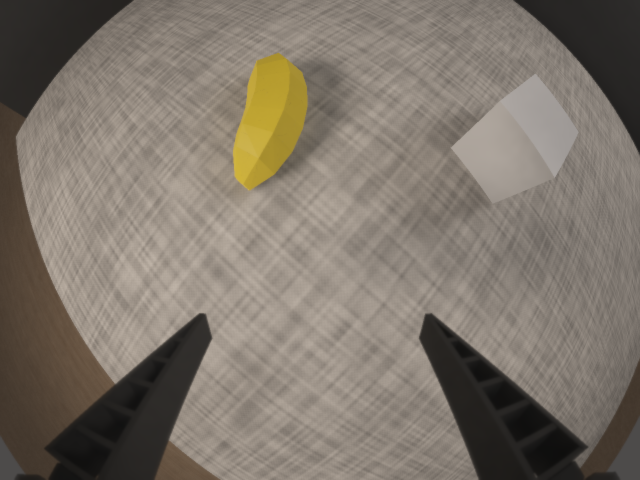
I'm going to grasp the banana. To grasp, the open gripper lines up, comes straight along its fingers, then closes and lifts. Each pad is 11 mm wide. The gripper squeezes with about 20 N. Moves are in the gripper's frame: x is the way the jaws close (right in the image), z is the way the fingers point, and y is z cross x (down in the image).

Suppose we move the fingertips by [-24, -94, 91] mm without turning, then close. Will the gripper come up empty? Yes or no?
No

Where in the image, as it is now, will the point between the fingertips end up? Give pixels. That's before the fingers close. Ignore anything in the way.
[277, 94]

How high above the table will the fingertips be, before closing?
9 mm

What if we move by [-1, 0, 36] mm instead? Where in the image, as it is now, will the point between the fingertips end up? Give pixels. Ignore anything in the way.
[313, 280]

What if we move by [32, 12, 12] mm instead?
[395, 333]

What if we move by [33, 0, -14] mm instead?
[424, 353]

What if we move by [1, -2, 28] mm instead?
[317, 286]

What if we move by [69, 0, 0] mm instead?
[493, 316]

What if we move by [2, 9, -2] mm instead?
[322, 353]
